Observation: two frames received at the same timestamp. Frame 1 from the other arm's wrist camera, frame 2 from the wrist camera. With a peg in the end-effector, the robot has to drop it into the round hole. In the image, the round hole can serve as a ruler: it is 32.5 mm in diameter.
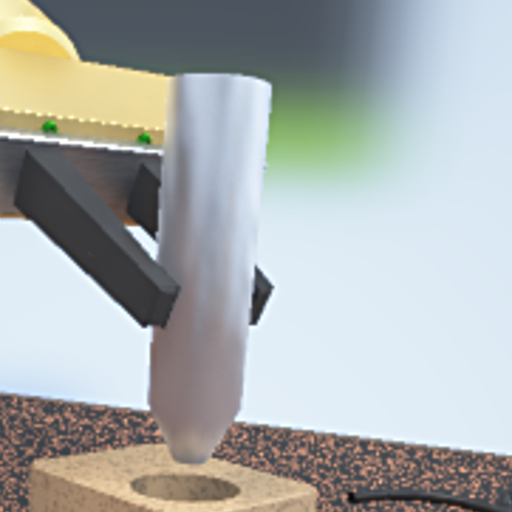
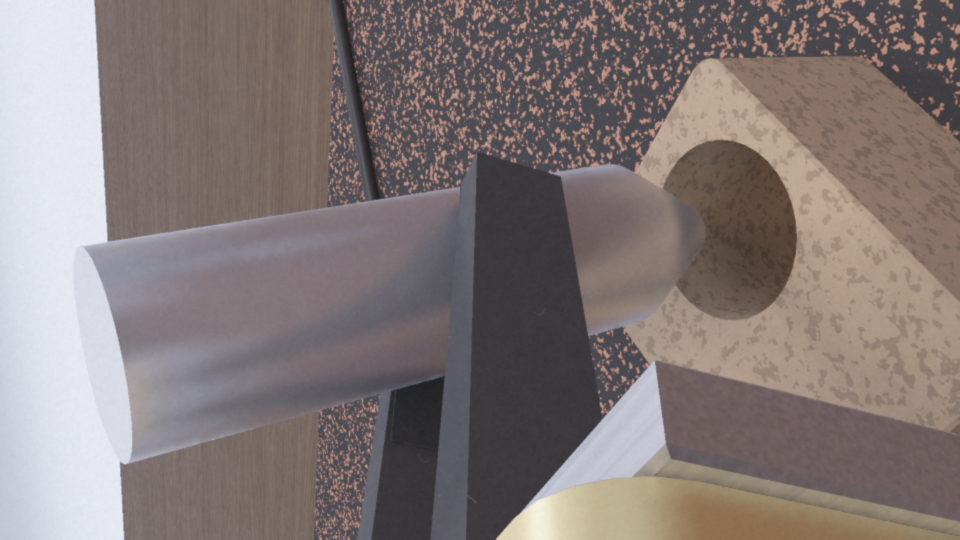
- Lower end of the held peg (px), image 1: x=189, y=461
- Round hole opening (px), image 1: x=184, y=487
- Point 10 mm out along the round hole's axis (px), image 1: x=186, y=453
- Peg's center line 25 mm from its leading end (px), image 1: x=196, y=373
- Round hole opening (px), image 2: x=721, y=230
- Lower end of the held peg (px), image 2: x=685, y=229
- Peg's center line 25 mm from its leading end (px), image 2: x=573, y=253
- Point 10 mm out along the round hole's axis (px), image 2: x=681, y=237
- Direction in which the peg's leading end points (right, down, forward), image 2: [0.84, -0.18, 0.52]
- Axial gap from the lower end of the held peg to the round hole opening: 7.9 mm
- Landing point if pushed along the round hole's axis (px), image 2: x=716, y=224
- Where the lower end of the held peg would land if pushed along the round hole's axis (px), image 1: x=188, y=488
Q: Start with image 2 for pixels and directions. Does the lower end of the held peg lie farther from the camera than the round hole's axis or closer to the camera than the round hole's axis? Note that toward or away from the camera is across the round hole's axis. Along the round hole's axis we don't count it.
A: Farther
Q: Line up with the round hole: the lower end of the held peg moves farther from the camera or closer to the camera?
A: Closer
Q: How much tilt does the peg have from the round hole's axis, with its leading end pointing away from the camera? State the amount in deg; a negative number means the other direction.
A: -1
